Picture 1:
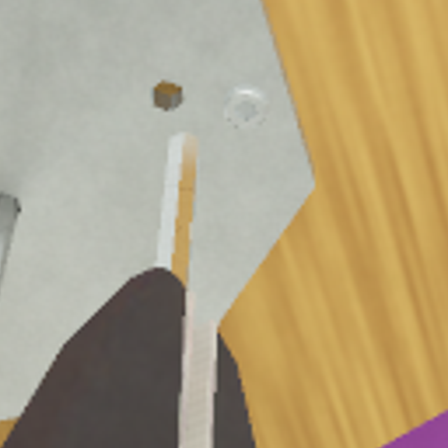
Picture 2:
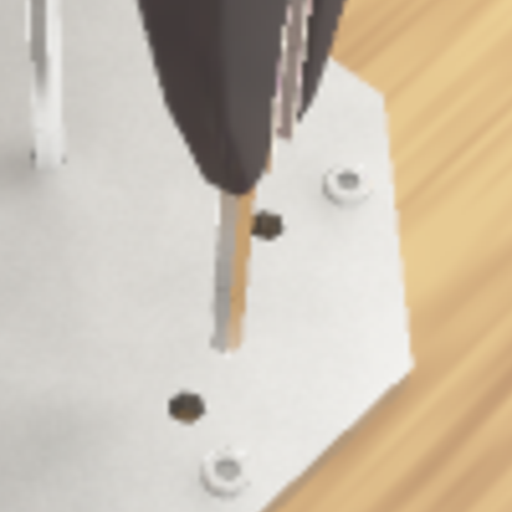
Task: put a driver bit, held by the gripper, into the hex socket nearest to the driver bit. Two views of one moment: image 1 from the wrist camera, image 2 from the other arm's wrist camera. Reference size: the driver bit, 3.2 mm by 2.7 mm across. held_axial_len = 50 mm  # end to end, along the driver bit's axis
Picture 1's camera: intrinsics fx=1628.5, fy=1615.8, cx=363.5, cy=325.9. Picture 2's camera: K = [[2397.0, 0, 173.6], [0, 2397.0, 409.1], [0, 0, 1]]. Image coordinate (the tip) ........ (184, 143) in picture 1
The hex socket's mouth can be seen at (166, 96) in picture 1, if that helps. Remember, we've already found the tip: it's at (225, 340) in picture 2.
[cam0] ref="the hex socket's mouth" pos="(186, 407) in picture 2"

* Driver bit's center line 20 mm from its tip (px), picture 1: (173, 260)
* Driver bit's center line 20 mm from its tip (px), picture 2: (236, 206)
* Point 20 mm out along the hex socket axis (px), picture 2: (193, 285)
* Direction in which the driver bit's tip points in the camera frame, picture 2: [-0.02, 0.52, 0.85]
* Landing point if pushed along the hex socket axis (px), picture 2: (219, 417)
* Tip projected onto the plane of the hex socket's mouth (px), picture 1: (190, 79)

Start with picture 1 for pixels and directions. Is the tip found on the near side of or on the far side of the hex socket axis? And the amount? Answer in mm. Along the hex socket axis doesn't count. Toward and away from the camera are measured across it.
Near side, 2.3 mm

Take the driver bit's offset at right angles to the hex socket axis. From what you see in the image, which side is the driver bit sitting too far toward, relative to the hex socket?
The right

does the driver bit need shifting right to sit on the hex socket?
no

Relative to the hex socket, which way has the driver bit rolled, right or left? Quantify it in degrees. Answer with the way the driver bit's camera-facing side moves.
Hard to tell from this view: somewhere between 4.0 degrees right and 35.0 degrees right. A closer look or another angle would help.
